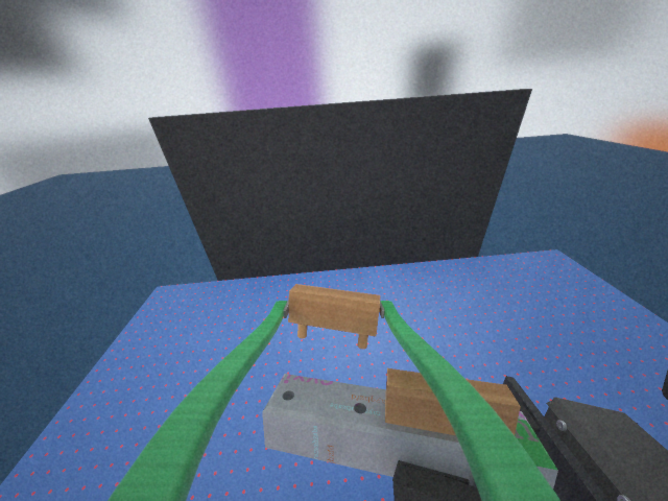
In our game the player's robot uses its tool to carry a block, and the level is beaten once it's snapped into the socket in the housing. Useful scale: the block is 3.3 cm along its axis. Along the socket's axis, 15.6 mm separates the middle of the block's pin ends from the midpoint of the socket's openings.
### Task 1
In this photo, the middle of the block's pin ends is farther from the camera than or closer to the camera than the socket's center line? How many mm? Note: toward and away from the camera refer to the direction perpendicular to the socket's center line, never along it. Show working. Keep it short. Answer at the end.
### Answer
Leading end at (331, 341), socket at (323, 401)
Gap along the axis ≈ 15.6 mm
Pushed straight in, it lands at (331, 363)
Its miss has a component of 38.0 px farther from the camera
Scale that way ≈ 1.25 px/mm
Offset = 38.0 / 1.25 = 30.4 mm
=> farther, 30.4 mm

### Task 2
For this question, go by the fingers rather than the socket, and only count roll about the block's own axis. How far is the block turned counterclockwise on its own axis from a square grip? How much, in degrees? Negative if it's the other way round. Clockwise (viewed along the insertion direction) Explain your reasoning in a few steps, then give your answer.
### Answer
Across its leading end, its midline runs from (297, 335) to (366, 347)
Square in the fingers, that would run from (296, 339) to (366, 343)
So it's rolled about 11° clockwise
=> -11

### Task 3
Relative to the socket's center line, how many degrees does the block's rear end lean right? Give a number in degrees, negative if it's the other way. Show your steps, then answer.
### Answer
Leading end at (331, 341)
30 mm back along its center line: (334, 298)
If it were straight, that would be at (331, 297)
The difference has a component of 3.2 px right
At about 1.64 px/mm, that's 3.2 / 1.64 = 2.0 mm
Its rear end leans asin(2.0 / 30) = 4° that way, so its leading end points left
=> 4

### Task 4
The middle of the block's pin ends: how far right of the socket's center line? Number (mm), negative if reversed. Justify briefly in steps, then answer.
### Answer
Leading end at (331, 341), socket at (323, 401)
Gap along the axis ≈ 15.6 mm
Pushed straight in, it lands at (331, 363)
Its miss has a component of 8.6 px right
Scale that way ≈ 1.7 px/mm
Offset = 8.6 / 1.7 = 5.1 mm
=> 5.1

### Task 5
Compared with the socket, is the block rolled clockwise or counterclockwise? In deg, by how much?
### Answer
counterclockwise, 1 degree
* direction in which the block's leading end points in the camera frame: [-0.06, 0.97, 0.23]
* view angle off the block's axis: 56 degrees
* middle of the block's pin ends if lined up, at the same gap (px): (322, 376)
